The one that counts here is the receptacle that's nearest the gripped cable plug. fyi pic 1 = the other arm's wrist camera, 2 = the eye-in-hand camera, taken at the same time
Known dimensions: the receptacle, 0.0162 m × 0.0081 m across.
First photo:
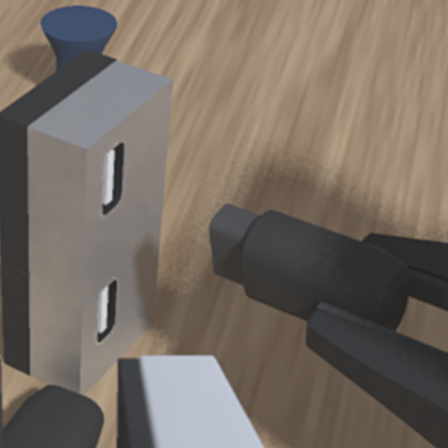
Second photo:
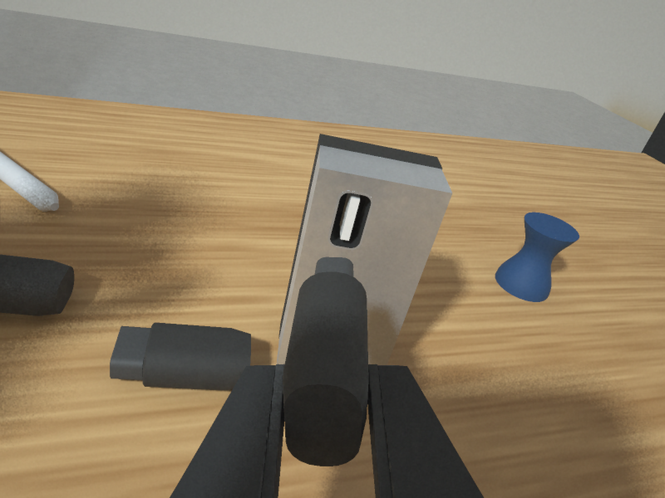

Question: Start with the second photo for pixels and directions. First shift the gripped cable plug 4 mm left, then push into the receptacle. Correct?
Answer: Not yet. That move goes the wrong way. Tilt the gripped cable plug's rear end 3 degrees right and 5 degrees away from the camera, pivoting on its leading end. Twist it 12 degrees clockwise, as seen from its rear end. Move the gripped cable plug 4 mm right. Then guide it straight in.
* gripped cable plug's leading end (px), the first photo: (221, 239)
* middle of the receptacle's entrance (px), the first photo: (113, 179)
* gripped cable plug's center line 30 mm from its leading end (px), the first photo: (355, 290)
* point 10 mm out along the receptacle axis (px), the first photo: (152, 194)
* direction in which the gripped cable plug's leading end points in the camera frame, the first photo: [-0.77, -0.37, 0.52]
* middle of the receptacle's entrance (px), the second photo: (350, 221)
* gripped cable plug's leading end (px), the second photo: (334, 289)
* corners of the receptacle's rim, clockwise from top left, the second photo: (341, 191), (373, 197), (357, 249), (328, 244)
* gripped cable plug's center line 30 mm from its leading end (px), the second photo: (326, 388)
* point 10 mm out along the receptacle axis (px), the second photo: (351, 241)
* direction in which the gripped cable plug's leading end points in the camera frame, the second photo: [0.06, -0.47, 0.88]
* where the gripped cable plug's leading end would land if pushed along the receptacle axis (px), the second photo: (333, 221)
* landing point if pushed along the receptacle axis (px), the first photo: (101, 192)
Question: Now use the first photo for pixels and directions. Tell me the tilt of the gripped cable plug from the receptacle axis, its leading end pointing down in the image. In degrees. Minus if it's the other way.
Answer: 1
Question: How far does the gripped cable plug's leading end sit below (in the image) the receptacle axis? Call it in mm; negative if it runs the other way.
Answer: 3
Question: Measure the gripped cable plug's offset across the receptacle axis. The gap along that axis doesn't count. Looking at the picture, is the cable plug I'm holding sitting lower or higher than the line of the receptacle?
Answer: lower
